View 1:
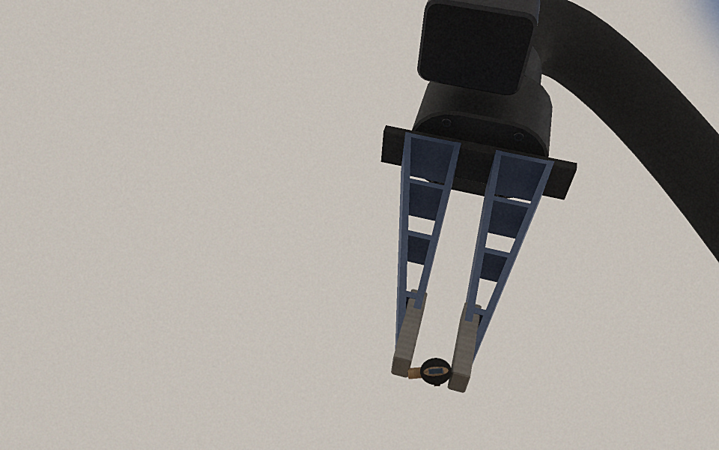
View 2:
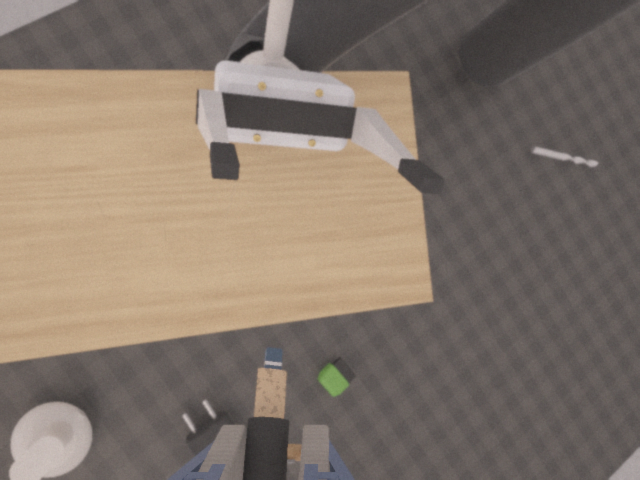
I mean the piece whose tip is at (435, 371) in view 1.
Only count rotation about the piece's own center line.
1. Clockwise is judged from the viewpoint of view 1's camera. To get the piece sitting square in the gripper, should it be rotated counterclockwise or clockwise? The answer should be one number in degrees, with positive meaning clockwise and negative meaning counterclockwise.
+19
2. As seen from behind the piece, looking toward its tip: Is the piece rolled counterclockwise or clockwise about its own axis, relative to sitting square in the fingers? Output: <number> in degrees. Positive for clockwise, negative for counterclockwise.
+19
